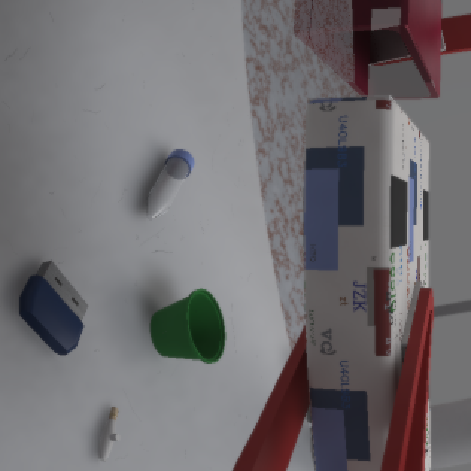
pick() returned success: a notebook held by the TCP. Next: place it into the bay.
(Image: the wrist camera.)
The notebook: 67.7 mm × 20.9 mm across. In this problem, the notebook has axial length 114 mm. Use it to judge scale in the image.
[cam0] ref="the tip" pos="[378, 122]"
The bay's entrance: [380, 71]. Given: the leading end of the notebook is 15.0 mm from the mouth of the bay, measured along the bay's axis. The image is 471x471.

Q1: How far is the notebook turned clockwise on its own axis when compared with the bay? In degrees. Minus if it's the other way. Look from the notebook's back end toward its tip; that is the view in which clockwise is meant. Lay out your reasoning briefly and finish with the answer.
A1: Across its tip, its midline runs from [346, 123] to [412, 122]
Matched to the bay, that would run from [346, 123] to [412, 122]
So it's rolled about 0°
Answer: 0

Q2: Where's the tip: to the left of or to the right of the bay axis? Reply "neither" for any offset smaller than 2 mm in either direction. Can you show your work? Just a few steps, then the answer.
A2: Tip at [378, 122], bay at [380, 71]
Gap along the axis ≈ 15.0 mm
Pushed straight in, it lands at [380, 71]
Its miss has a component of 0.0 px to the left
Scale that way ≈ 3.54 px/mm
Offset = 0.0 / 3.54 = 0.0 mm
Answer: neither
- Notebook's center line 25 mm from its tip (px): [377, 212]
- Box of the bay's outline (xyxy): [304, 29, 432, 98]
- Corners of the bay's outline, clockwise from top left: [304, 35], [397, 29], [432, 97], [370, 98]
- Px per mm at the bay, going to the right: 3.5
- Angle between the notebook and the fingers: 64 degrees
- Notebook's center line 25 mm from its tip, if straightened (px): [377, 212]
